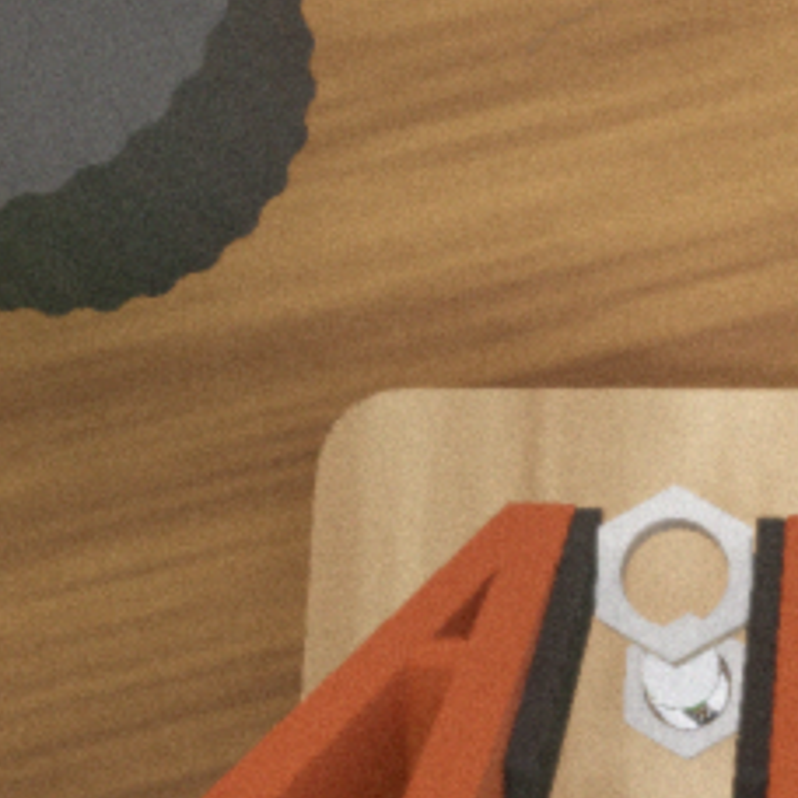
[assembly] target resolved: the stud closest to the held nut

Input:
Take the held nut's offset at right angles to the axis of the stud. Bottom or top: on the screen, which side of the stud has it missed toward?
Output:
top

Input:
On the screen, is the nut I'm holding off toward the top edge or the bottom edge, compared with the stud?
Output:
top
